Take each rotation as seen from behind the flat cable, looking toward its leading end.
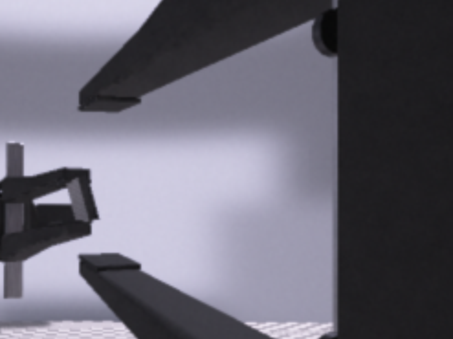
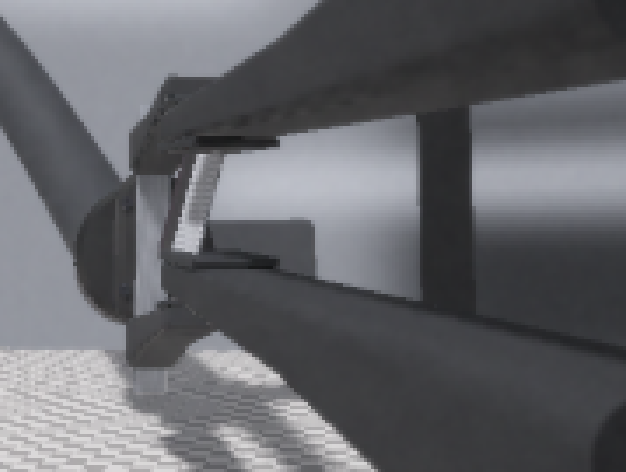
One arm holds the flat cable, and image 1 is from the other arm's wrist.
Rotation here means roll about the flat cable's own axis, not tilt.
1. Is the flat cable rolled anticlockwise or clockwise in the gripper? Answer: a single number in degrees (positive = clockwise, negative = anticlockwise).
16
